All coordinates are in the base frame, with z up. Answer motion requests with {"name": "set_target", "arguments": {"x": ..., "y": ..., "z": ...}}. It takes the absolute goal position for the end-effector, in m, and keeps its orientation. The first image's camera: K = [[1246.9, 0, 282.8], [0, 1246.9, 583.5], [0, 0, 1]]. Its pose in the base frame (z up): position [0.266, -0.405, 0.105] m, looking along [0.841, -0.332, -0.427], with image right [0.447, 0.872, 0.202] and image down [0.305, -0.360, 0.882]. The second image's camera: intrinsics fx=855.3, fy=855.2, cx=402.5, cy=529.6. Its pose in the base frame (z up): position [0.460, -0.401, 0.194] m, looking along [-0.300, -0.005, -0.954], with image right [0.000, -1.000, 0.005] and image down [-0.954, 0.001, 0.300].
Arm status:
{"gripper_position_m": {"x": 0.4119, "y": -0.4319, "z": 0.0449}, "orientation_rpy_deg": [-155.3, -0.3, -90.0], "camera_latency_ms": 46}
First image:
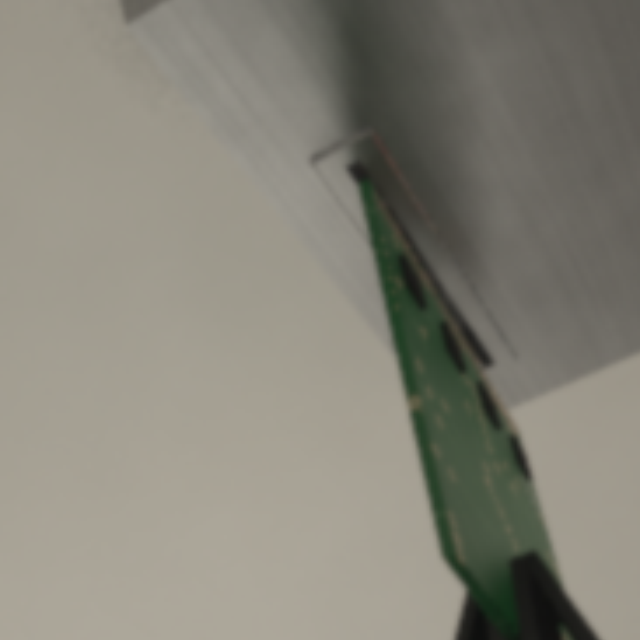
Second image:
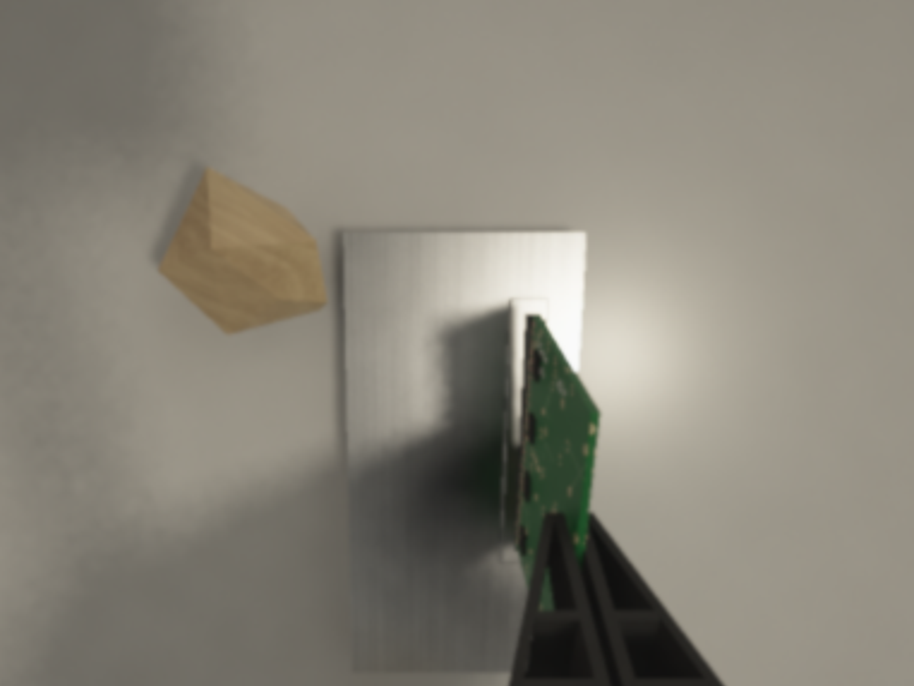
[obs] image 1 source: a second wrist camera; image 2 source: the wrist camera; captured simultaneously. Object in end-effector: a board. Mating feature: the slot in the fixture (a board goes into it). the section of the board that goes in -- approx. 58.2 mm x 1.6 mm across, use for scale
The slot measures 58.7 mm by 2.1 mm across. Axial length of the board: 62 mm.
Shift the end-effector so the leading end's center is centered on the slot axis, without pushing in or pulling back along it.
{"name": "set_target", "arguments": {"x": 0.4104, "y": -0.4321, "z": 0.0449}}
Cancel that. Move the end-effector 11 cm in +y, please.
{"name": "set_target", "arguments": {"x": 0.4119, "y": -0.3219, "z": 0.0449}}
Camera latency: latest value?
46 ms
